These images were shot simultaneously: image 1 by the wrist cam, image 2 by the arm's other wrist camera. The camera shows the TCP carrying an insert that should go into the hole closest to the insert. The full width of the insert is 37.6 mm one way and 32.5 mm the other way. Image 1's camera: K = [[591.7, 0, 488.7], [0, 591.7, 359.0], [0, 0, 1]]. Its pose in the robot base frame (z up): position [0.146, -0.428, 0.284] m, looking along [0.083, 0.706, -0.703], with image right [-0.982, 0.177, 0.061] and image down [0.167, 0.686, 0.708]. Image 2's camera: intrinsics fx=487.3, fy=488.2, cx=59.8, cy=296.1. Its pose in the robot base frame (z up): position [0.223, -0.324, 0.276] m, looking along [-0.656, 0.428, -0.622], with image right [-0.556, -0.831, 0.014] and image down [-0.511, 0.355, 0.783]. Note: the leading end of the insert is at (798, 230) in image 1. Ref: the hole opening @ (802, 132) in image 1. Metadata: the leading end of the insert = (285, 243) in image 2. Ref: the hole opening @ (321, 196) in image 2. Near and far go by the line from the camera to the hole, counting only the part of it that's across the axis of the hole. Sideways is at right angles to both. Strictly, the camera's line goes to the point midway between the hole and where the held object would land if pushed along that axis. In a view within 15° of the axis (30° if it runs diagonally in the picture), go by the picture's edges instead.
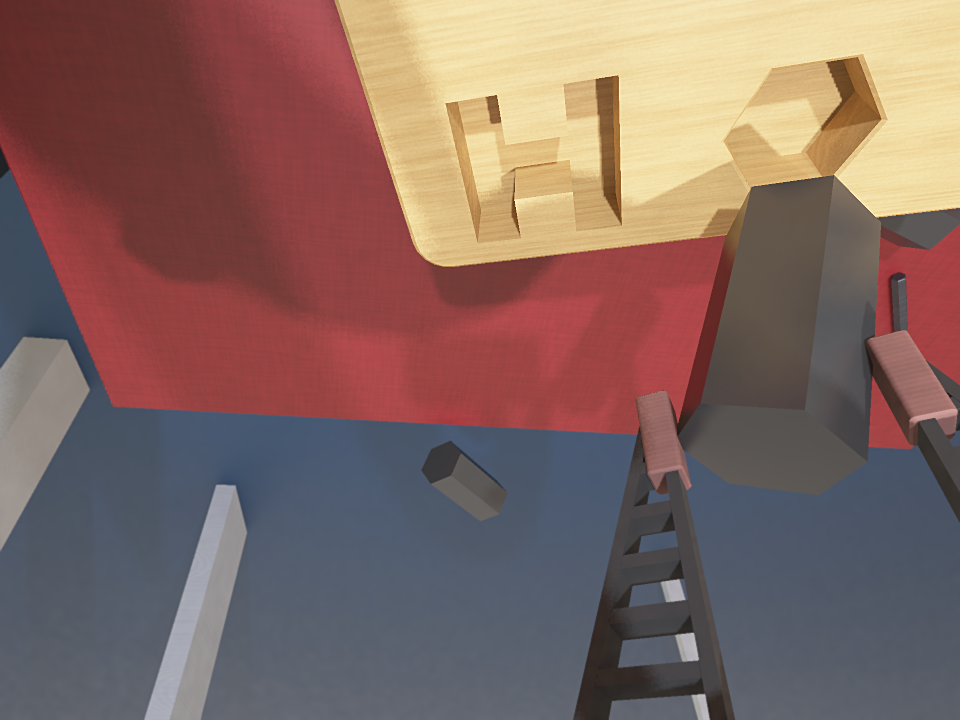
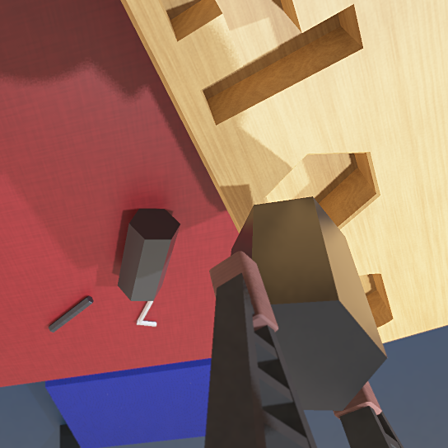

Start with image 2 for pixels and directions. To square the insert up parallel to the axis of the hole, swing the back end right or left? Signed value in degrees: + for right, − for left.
+5
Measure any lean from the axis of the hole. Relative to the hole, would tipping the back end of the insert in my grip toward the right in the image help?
Yes
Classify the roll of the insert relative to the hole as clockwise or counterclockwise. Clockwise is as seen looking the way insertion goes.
Counterclockwise
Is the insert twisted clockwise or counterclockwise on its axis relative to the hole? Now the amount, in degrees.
16° counterclockwise
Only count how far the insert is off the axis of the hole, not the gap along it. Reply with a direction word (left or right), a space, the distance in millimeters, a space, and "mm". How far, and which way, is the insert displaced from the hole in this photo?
left 17.2 mm
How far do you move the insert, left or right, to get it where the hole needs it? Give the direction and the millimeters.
17.2 mm right
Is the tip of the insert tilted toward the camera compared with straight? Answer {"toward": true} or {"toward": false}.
{"toward": false}
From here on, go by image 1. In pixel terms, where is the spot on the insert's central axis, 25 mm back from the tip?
(787, 297)
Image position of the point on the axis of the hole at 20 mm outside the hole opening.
(827, 168)
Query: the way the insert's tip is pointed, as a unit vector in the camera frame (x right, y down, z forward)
[0.37, -0.78, 0.51]
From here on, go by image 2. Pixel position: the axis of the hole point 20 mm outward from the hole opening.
(339, 229)
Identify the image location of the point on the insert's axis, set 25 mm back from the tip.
(289, 275)
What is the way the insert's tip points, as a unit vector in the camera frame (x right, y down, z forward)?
[0.33, -0.50, 0.80]
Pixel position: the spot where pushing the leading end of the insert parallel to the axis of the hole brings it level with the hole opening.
(271, 209)
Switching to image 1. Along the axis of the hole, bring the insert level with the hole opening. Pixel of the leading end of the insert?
(776, 191)
